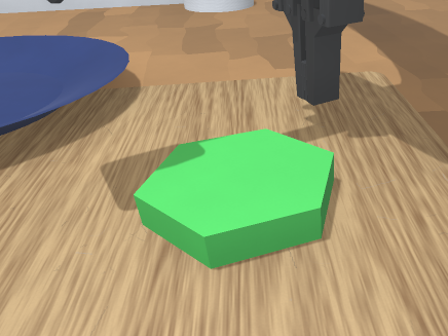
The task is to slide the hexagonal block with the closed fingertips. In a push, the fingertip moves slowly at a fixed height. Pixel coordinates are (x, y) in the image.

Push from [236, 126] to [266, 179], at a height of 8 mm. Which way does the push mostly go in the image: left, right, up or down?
down

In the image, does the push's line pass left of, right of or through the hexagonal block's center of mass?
Right of it

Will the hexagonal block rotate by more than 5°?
Yes
